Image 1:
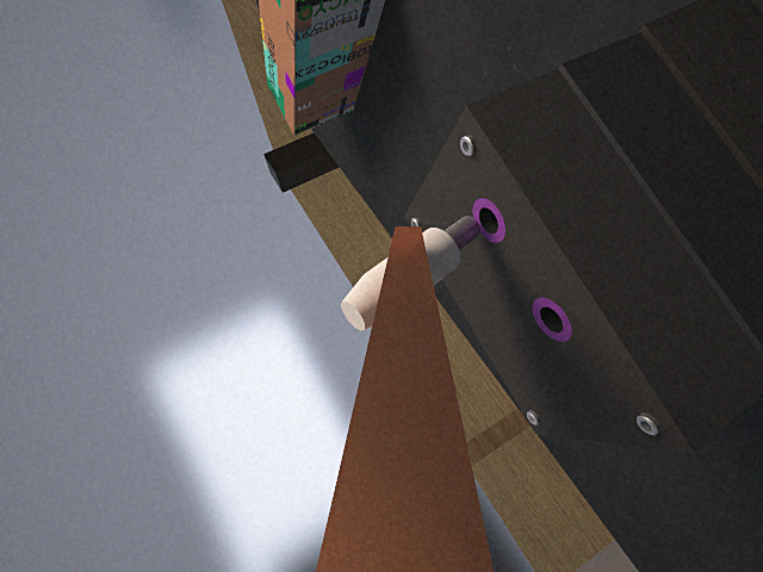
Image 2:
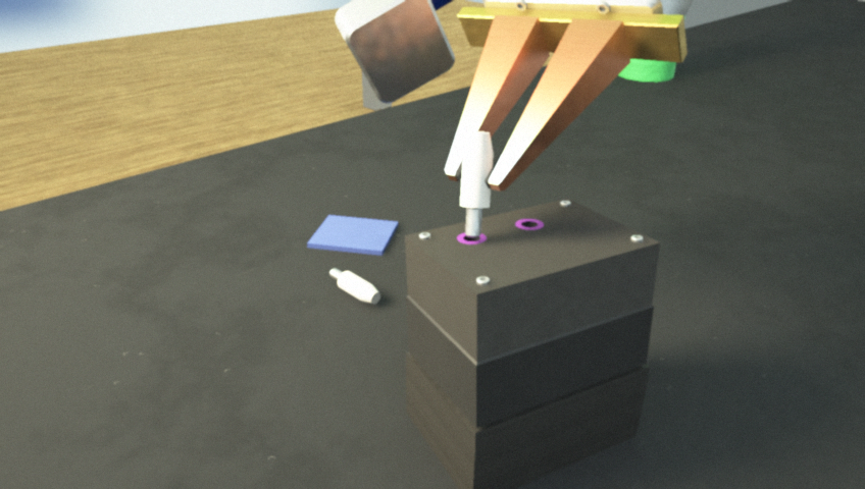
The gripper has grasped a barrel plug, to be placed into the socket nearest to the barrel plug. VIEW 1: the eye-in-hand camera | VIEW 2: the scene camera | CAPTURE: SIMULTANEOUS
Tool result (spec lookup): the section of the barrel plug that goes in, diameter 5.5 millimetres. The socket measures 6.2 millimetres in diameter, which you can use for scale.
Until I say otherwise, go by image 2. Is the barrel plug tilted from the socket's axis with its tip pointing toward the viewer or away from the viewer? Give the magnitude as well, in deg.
13° toward
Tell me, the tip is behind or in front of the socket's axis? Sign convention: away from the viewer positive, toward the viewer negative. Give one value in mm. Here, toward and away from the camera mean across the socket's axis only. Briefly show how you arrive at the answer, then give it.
Image 2: tip at [472, 236], socket at [471, 238]
Image 1: tip at [472, 225], socket at [488, 220]
Let g be the gap along the axis, d the offset away from image 2's camera, and s the offset to the right in image 2
s ≈ 0.4 mm
In image 2 it looks 0.6 mm out along the axis: 0.91 g + 0.41 d = 0.6
In image 1 it looks 3.5 mm out along the axis: 0.84 g - 0.51 d + 0.19 s = 3.5
Solving: g = 2.1 mm, d = -3.2 mm
Final answer: -3.2
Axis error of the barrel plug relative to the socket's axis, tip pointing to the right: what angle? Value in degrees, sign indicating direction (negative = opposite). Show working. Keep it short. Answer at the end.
Tip at [472, 236]
30 mm back along its center line: [478, 151]
If it were straight, that would be at [472, 154]
The difference has a component of 5.6 px to the right
At about 2.96 px/mm, that's 5.6 / 2.96 = 1.9 mm
Its back end leans asin(1.9 / 30) = 4° that way, so its tip points to the left
Final answer: -4
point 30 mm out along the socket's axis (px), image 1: [371, 280]
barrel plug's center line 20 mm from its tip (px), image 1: [412, 270]
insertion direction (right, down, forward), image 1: [0.85, -0.44, 0.29]
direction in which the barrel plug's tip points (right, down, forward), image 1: [0.71, -0.53, 0.46]
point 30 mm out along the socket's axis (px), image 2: [471, 157]
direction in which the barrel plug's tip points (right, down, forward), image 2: [-0.05, 0.98, 0.20]
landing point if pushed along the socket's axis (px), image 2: [472, 241]
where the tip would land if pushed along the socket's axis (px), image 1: [479, 221]
